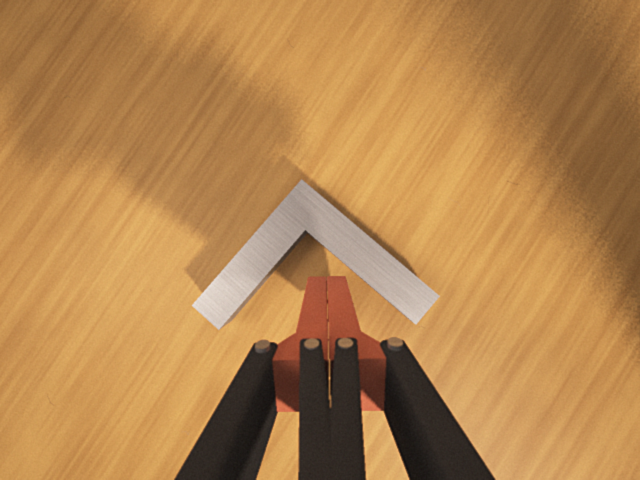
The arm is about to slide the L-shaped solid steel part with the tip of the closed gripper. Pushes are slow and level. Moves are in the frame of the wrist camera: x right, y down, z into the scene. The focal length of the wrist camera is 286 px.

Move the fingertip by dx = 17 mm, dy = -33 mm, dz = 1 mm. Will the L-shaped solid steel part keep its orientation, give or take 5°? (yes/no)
no

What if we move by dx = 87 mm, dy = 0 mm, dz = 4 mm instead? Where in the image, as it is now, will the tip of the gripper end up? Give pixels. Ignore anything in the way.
[494, 292]
